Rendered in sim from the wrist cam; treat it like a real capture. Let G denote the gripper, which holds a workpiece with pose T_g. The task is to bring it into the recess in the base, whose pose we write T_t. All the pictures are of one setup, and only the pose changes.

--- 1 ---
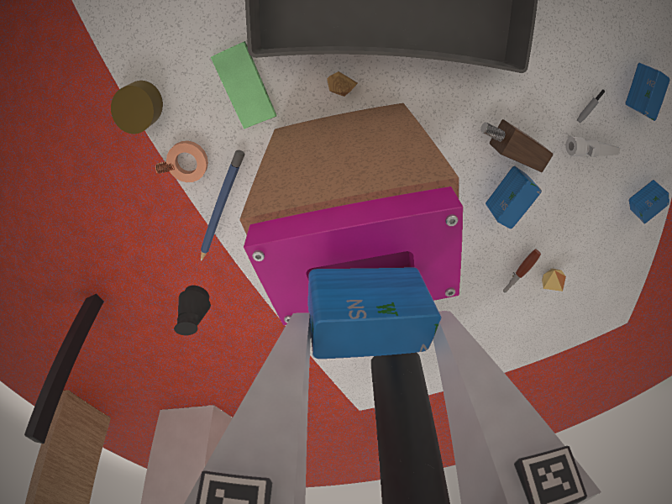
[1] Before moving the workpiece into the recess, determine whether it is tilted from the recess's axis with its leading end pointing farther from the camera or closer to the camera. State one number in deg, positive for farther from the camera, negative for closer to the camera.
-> 4
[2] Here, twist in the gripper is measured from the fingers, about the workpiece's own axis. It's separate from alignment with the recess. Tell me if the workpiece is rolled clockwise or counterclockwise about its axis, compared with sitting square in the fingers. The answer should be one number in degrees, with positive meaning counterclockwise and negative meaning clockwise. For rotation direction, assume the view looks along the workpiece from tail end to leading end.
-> -4
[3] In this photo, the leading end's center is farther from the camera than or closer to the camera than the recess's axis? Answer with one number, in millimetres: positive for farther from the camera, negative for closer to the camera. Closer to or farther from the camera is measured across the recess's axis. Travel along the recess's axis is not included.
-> -3.3
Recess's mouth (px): (362, 278)
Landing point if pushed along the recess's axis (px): (361, 273)
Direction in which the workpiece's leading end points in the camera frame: [-0.14, -0.58, 0.80]

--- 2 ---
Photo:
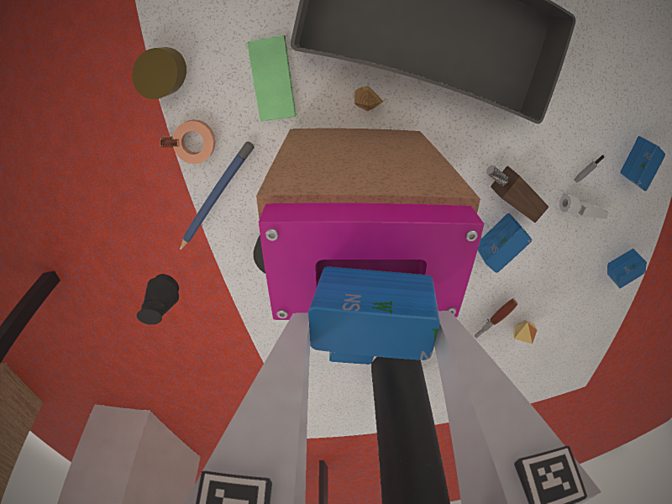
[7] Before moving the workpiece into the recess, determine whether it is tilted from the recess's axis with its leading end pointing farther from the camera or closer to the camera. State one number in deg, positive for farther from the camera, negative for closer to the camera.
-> 7
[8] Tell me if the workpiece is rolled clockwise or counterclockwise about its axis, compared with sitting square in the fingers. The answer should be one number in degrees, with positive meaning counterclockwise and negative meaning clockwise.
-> 0
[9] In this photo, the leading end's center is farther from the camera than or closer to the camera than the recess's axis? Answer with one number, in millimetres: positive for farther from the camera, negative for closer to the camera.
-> 2.7
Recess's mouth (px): (370, 280)
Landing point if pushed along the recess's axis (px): (375, 284)
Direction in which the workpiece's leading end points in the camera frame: [0.13, -0.48, 0.87]

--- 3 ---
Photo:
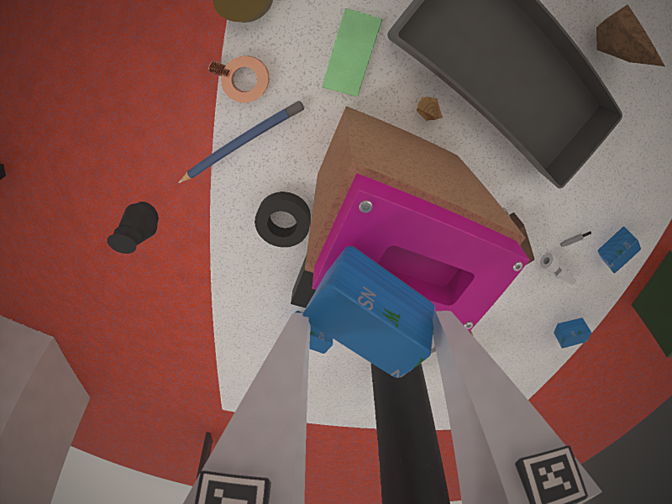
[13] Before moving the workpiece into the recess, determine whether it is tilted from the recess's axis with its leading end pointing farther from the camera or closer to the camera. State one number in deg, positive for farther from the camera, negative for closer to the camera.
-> 10
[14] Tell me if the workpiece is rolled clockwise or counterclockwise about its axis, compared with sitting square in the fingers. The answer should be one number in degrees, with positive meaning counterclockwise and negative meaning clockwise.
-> -31
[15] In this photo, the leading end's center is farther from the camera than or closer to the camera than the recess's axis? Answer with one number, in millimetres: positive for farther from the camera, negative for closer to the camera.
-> -7.8
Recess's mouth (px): (424, 278)
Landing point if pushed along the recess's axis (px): (378, 276)
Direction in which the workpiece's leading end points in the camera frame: [0.27, -0.49, 0.83]

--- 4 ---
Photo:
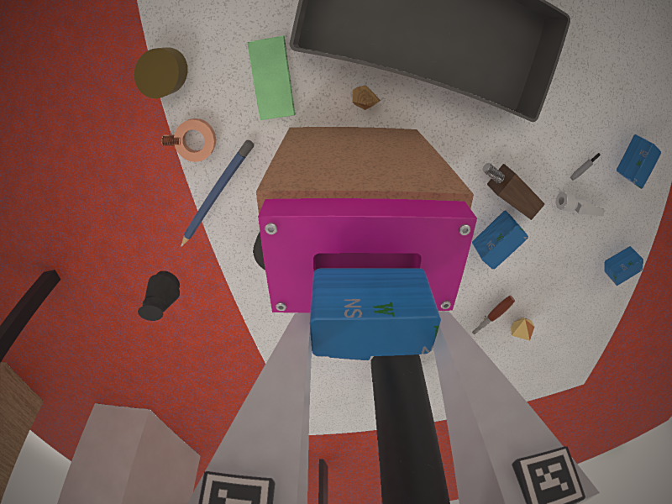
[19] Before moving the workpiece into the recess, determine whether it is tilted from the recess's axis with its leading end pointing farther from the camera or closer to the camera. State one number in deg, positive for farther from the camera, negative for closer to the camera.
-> 0
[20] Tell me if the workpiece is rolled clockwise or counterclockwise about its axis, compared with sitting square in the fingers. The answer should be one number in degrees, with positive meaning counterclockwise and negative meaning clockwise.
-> 0
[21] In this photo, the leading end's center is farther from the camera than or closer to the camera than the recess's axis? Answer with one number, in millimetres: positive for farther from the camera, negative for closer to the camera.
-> 0.0
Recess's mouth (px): (367, 273)
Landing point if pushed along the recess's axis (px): (367, 273)
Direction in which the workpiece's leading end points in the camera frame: [-0.02, -0.57, 0.82]

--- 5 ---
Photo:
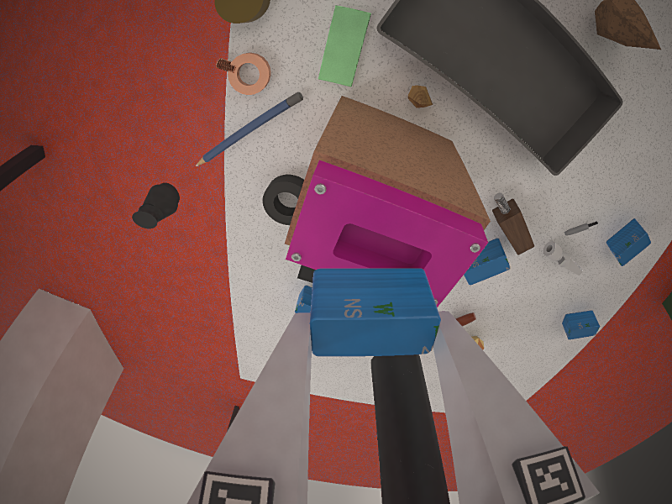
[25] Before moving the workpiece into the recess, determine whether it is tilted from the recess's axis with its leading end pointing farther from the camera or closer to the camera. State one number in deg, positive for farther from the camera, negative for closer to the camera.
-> 5
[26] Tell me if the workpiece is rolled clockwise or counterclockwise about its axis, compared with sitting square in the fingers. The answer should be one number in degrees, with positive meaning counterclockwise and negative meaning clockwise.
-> 0
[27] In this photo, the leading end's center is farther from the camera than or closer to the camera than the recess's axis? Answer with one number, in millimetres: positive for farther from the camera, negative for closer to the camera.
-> -7.0
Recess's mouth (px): (382, 254)
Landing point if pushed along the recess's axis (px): (371, 243)
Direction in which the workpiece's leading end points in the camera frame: [-0.02, -0.57, 0.82]

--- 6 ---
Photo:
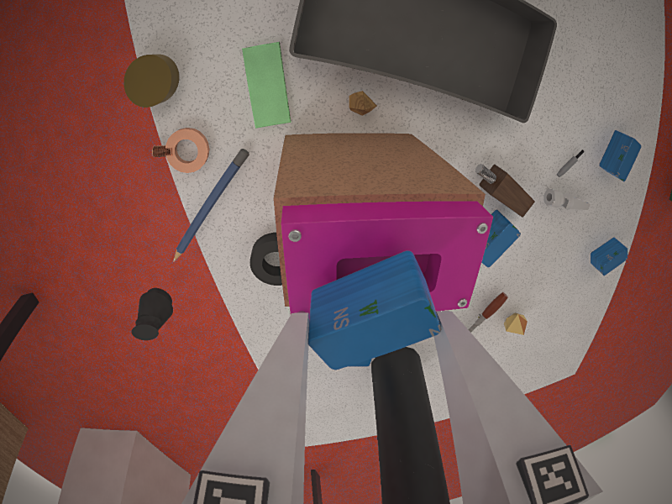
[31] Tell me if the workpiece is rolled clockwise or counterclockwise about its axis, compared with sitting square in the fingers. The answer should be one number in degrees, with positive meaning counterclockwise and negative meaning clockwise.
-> 28
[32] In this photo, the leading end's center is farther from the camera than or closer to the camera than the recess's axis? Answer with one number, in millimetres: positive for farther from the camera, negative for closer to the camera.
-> -4.3
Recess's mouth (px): (389, 276)
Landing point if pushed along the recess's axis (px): (365, 277)
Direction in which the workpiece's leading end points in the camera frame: [-0.02, -0.57, 0.82]

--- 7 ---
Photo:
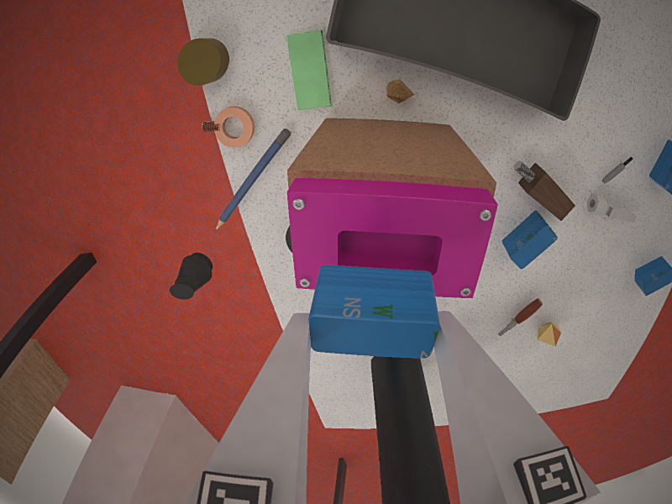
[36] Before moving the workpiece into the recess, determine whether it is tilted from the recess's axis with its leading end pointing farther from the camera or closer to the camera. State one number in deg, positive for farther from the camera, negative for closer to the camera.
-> -2
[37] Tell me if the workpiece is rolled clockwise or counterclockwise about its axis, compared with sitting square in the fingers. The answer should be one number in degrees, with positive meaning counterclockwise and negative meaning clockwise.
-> 0
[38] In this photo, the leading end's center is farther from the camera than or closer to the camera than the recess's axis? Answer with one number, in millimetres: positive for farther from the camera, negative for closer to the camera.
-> 4.4
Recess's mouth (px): (389, 254)
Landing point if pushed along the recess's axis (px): (375, 261)
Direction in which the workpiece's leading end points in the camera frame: [0.09, -0.59, 0.80]

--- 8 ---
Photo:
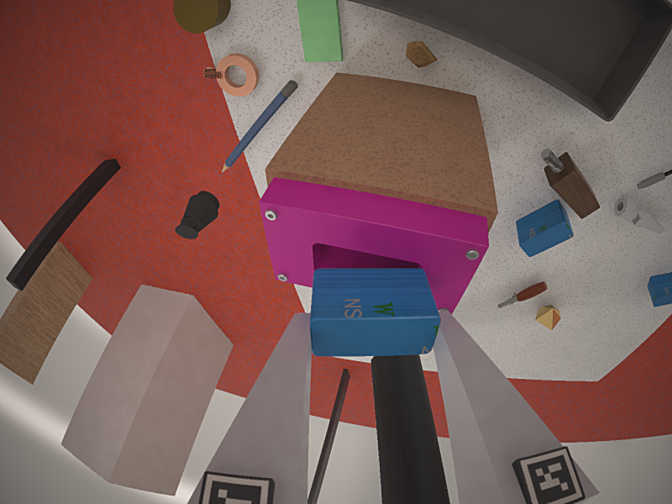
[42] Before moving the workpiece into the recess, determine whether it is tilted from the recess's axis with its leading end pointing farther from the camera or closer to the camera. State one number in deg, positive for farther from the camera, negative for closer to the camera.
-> 17
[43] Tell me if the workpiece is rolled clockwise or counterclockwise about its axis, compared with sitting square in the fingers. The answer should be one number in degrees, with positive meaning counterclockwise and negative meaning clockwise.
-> 0
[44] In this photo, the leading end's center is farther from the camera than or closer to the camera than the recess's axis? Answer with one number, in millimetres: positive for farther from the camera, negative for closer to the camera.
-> 0.7
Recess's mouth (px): (365, 269)
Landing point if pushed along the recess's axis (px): (372, 271)
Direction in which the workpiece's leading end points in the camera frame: [-0.02, -0.57, 0.82]
